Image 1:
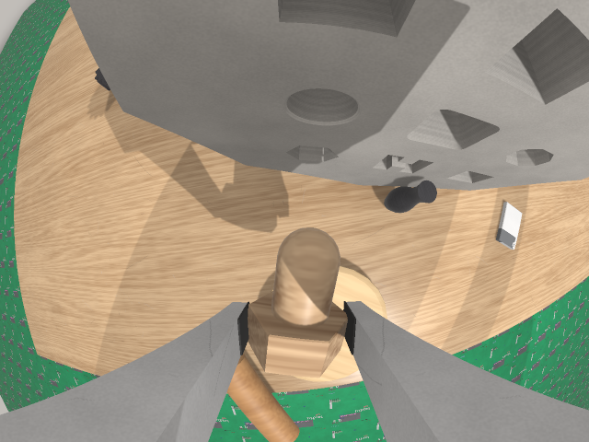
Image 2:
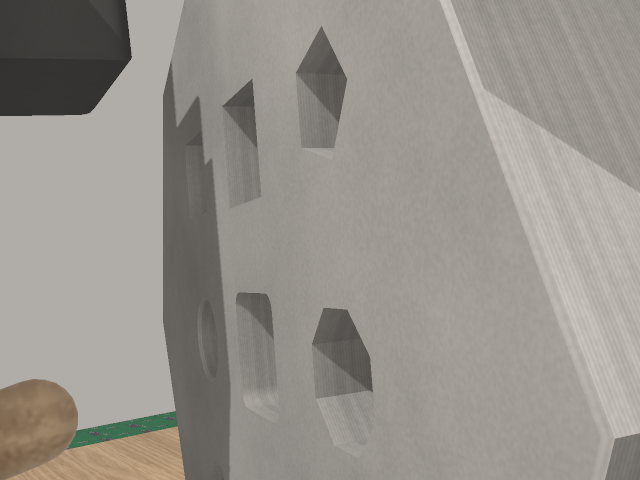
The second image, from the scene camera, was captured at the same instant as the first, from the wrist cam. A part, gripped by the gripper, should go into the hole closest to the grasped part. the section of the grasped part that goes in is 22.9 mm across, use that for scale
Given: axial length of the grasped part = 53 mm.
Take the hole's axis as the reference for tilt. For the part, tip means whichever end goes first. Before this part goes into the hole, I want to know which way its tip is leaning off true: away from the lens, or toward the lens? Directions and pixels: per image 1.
Toward the lens

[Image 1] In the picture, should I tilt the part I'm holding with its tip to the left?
Yes

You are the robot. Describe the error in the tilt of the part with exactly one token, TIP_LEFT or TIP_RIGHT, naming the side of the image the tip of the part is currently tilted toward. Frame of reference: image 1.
TIP_RIGHT

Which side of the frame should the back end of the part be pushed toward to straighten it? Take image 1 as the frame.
Right

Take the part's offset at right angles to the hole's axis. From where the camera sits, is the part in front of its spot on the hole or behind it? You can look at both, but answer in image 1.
behind
